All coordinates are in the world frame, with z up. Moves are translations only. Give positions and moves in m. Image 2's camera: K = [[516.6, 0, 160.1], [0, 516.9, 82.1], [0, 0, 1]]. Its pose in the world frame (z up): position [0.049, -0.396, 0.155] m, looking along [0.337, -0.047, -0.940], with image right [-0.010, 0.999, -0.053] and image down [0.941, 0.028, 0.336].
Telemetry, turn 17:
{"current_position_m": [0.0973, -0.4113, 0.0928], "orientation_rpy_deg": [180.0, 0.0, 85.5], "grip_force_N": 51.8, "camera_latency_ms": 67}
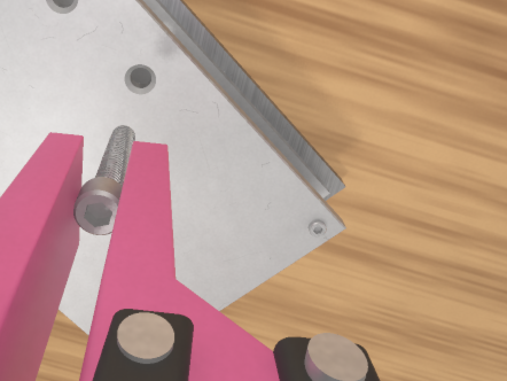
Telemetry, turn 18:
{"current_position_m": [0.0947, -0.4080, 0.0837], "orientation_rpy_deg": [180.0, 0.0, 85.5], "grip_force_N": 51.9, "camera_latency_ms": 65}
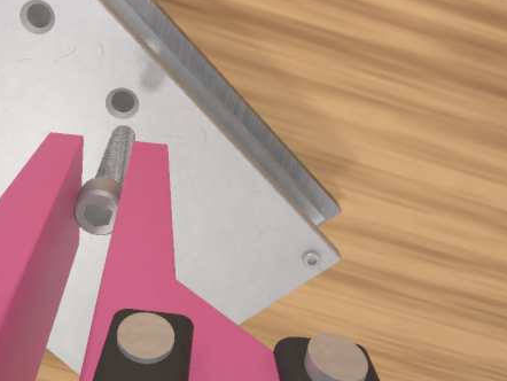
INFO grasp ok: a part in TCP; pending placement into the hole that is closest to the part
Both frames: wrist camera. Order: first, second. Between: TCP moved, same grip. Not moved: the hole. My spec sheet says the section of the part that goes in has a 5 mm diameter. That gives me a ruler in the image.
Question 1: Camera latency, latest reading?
65 ms
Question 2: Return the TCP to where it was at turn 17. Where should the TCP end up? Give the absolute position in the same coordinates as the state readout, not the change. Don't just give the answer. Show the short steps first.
Now at [0.0947, -0.4080, 0.0837]
Move by [0.0026, -0.0033, 0.0091]
x: 0.0947 + 0.0026 = 0.0973
y: -0.4080 - 0.0033 = -0.4113
z: 0.0837 + 0.0091 = 0.0928
=> [0.0973, -0.4113, 0.0928]
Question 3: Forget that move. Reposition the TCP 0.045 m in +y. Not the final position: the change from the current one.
[0.0000, 0.0450, 0.0000]
